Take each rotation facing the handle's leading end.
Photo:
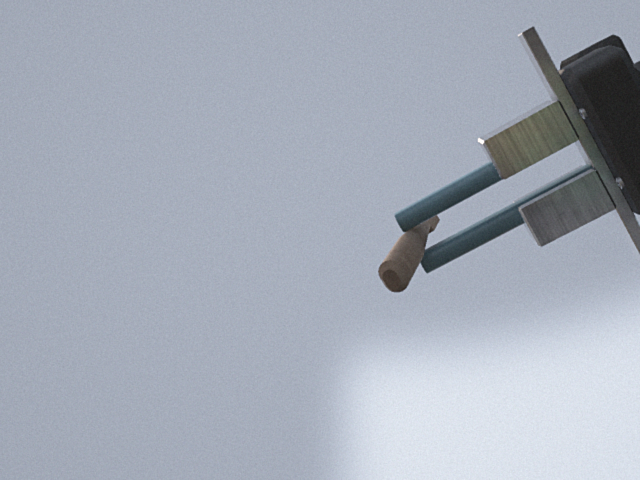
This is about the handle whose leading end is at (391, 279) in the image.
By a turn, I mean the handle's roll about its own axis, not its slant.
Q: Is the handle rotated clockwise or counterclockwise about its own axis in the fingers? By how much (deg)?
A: counterclockwise, 3.5 degrees
